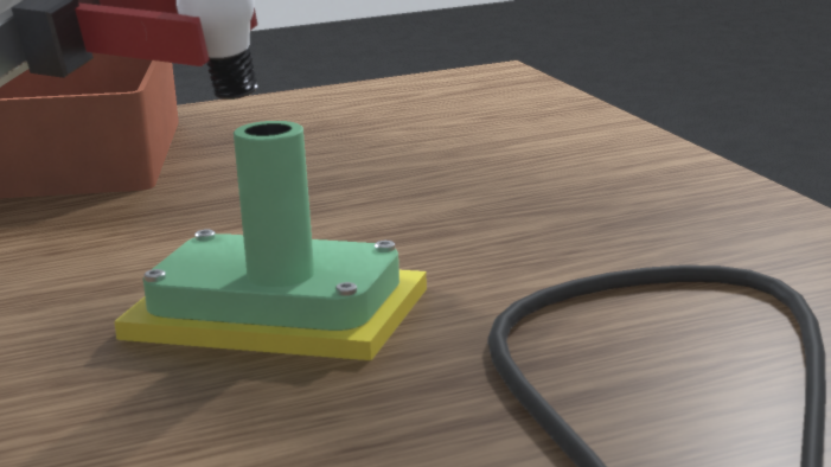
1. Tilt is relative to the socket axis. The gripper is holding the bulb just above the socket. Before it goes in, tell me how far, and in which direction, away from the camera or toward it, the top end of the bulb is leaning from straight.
8.9 degrees, toward the camera
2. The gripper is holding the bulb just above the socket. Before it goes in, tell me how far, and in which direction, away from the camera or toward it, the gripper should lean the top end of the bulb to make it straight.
8.9 degrees, away from the camera
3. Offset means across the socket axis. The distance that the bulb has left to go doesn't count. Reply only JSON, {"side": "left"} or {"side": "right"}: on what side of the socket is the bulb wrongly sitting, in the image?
{"side": "left"}
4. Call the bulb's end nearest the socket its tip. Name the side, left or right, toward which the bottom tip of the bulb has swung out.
right
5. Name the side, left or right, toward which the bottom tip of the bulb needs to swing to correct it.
left
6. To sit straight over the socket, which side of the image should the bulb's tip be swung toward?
Left
